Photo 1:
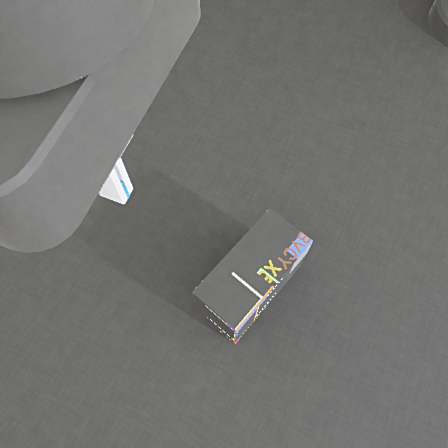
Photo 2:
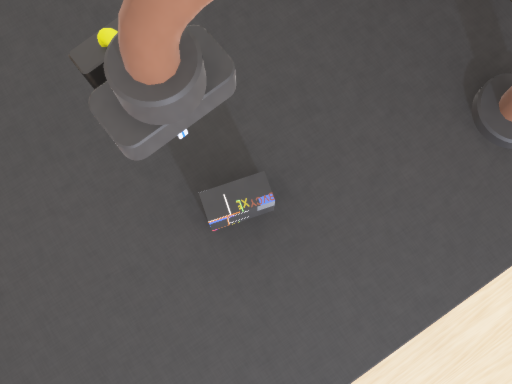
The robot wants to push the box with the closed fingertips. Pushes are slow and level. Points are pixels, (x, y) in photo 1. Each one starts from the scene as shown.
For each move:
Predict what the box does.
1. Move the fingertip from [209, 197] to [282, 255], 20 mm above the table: It slides, and turns clockwise by about 40° (seen from above).
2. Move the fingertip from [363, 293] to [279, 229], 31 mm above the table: It slides, and turns counterclockwise by about 30° (seen from above).
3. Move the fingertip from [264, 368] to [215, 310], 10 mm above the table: It slides, and turns clockwise by about 40° (seen from above).
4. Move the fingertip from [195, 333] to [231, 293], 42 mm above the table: It slides along with almost no turn.
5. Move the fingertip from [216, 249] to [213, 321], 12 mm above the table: It slides, and turns counterclockwise by about 25° (seen from above).
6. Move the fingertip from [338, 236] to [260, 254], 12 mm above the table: It slides, and turns counterclockwise by about 20° (seen from above).
